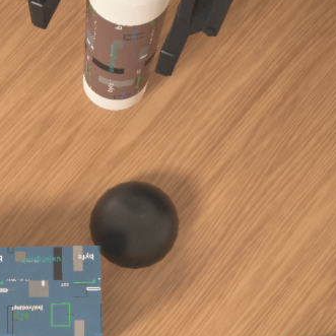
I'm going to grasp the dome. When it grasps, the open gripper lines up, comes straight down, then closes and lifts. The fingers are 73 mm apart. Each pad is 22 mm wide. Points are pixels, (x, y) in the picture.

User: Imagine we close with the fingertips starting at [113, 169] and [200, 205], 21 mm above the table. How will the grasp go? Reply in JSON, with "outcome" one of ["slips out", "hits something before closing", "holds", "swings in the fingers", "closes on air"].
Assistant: {"outcome": "slips out"}
